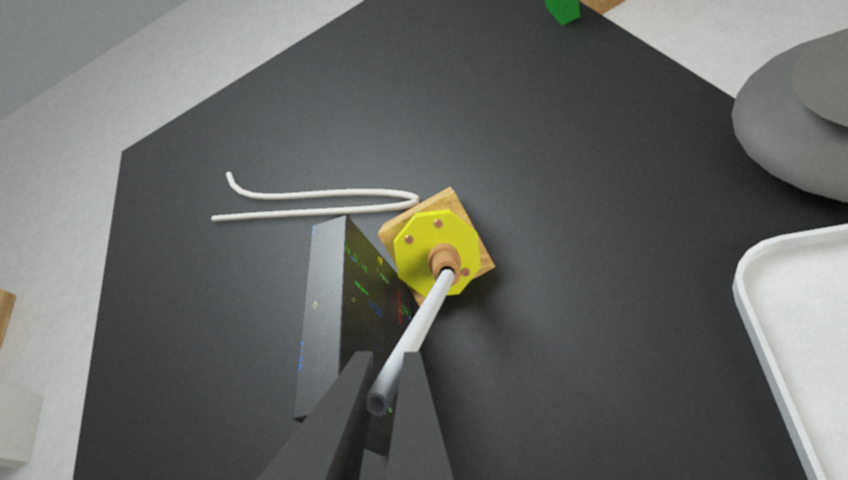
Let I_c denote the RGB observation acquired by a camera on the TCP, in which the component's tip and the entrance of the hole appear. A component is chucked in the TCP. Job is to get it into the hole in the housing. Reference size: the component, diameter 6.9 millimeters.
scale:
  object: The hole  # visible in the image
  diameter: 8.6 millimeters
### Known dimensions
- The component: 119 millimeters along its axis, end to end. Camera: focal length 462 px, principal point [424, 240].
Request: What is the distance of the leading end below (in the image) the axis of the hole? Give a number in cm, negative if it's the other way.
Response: 0.08
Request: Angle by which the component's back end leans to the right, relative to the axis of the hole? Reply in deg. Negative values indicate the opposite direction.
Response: -12
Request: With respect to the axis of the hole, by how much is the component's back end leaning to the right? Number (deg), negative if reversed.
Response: -12
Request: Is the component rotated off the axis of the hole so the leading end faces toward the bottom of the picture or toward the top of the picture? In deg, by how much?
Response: Up, 2°
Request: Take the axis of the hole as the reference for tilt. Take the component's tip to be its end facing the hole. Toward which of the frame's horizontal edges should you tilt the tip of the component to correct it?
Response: Toward the bottom edge
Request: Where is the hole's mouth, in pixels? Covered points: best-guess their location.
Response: [447, 273]
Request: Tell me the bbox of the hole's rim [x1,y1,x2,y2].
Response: [438, 265, 455, 282]
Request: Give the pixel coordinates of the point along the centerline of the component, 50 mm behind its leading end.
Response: [428, 310]
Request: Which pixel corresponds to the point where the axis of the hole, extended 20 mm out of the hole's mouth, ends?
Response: [449, 284]
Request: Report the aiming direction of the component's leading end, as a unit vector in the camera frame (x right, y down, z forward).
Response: [0.21, -0.20, 0.96]
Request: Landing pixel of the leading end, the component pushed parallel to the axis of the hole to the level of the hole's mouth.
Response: [447, 275]
